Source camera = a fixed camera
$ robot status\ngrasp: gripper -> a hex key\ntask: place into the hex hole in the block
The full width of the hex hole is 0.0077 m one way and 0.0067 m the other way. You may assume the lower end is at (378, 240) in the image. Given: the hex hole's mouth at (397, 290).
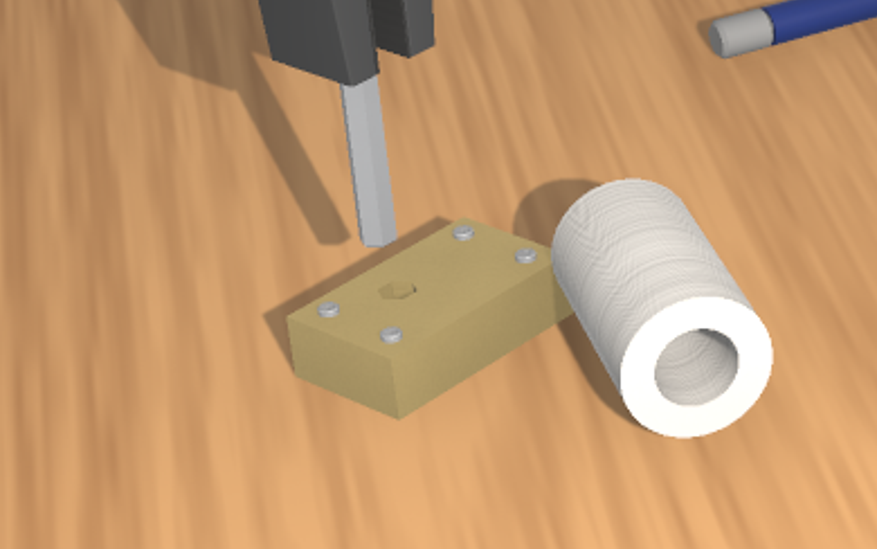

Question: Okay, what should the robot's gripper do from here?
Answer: Move the hex key 2.1 mm right and 2.8 mm towards the camera. Then slide it straight in.
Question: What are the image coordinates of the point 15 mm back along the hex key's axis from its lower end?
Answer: (369, 168)
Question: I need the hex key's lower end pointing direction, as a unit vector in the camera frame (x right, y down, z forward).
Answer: [0.04, 0.90, 0.43]
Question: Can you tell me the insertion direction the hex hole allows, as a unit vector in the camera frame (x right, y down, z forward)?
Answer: [0.04, 0.90, 0.44]
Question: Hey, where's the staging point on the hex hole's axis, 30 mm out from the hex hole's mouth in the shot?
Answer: (378, 146)
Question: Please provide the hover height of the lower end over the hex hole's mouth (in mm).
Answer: 9.5
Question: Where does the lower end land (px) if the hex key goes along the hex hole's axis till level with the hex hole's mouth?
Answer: (384, 284)
